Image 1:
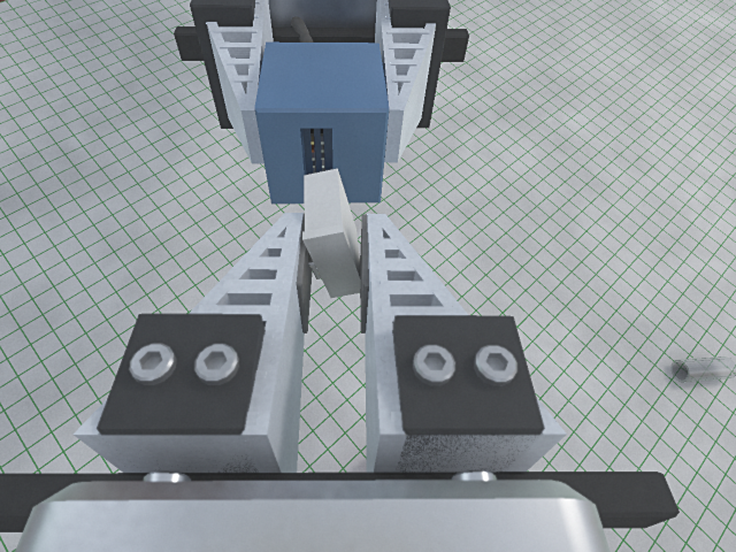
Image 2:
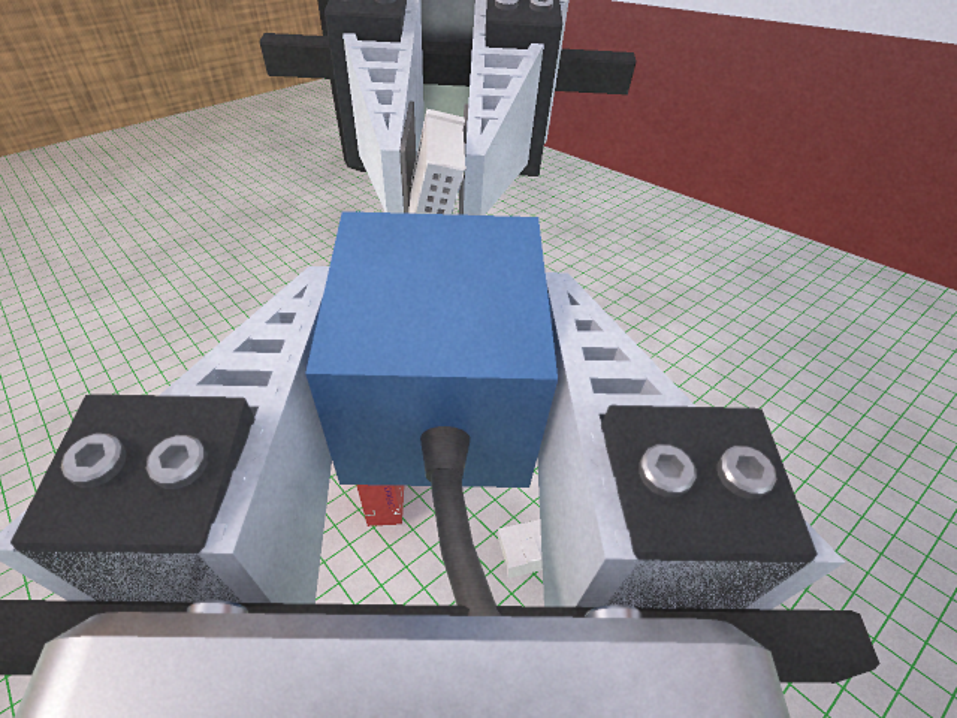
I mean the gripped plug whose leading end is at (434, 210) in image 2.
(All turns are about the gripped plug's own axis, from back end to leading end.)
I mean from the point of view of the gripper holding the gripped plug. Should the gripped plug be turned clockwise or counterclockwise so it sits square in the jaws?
Clockwise
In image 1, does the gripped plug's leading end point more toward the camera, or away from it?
Away
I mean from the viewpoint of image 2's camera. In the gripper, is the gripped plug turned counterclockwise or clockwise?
Clockwise
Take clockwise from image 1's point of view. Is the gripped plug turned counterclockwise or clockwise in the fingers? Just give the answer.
Counterclockwise
